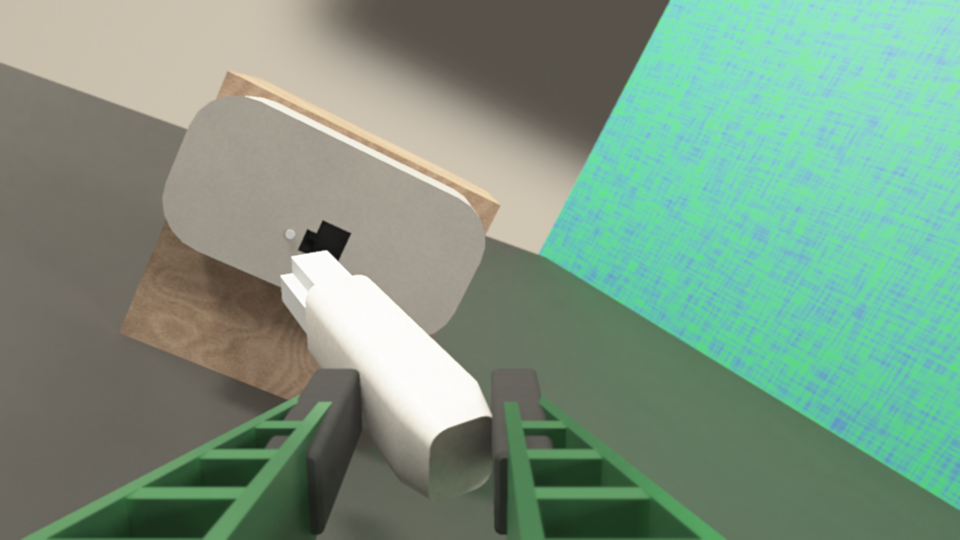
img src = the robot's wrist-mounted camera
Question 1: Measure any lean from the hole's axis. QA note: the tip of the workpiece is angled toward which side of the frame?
Left

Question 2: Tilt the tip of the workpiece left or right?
Right

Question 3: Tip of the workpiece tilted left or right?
Left

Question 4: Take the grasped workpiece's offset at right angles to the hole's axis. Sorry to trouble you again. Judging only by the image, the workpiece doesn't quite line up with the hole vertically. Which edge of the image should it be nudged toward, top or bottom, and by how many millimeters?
Top, 0.7 mm

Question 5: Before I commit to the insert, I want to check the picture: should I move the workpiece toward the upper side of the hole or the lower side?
Move it toward the upper side in the picture.

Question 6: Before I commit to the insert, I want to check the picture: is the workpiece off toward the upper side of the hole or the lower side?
It's off toward the lower side in the picture.

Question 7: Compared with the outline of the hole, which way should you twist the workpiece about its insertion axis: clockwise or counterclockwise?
Twist it clockwise.

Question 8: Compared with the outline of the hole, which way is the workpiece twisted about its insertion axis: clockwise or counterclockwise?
It's twisted counterclockwise.

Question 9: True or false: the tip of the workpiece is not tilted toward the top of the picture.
False

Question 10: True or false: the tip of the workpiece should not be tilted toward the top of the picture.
True

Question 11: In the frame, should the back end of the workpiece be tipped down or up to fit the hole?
up
